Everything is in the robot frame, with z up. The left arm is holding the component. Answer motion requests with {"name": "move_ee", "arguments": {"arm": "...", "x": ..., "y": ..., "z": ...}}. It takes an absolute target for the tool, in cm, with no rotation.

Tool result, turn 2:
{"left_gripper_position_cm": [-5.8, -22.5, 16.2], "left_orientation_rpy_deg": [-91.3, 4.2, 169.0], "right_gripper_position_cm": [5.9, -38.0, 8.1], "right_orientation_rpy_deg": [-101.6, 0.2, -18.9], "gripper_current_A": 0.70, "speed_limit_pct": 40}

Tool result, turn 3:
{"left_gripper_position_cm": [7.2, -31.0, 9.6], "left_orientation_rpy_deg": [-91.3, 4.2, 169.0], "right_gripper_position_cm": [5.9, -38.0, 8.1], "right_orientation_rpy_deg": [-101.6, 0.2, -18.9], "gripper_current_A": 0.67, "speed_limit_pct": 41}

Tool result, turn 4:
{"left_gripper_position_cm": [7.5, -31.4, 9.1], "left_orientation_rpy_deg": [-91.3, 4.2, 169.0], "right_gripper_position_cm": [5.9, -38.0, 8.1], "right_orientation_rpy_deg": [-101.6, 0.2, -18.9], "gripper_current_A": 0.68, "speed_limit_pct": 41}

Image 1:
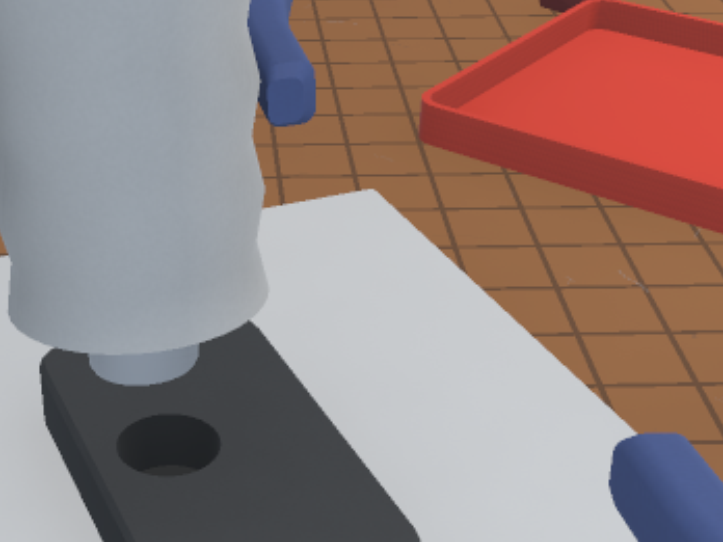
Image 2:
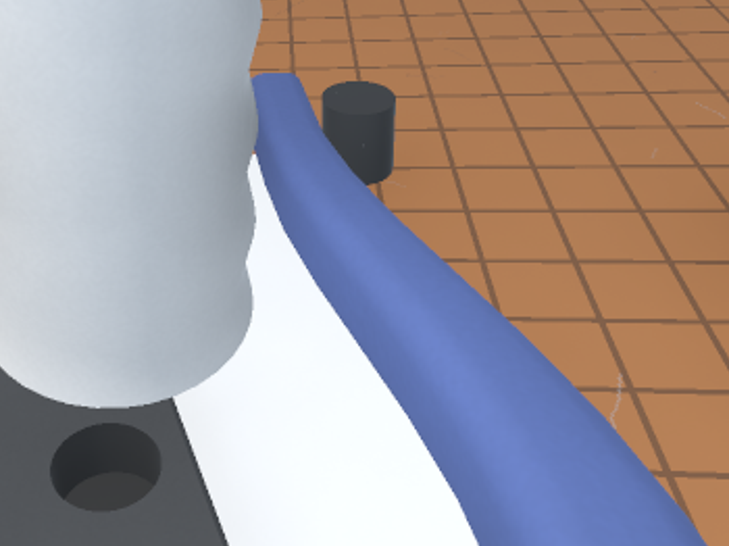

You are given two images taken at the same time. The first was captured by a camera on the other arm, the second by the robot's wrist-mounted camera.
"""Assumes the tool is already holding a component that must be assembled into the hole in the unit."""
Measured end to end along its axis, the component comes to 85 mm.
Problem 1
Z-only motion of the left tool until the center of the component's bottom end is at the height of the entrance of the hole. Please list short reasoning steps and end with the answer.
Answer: Now at [7.5, -31.4, 9.1]
Move by [0.0, 0.0, -2.0]
x: 7.5 + 0.0 = 7.5
y: -31.4 + 0.0 = -31.4
z: 9.1 - 2.0 = 7.1
Answer: {"name": "move_ee", "arguments": {"arm": "left", "x": 7.5, "y": -31.4, "z": 7.1}}

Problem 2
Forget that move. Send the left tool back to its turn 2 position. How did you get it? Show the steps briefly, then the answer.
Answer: Now at [7.5, -31.4, 9.1]
Move by [-13.3, 8.9, 7.1]
x: 7.5 - 13.3 = -5.8
y: -31.4 + 8.9 = -22.5
z: 9.1 + 7.1 = 16.2
Answer: {"name": "move_ee", "arguments": {"arm": "left", "x": -5.8, "y": -22.5, "z": 16.2}}

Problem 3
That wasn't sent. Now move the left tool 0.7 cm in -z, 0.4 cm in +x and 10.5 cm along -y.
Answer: {"name": "move_ee", "arguments": {"arm": "left", "x": 7.9, "y": -41.9, "z": 8.4}}
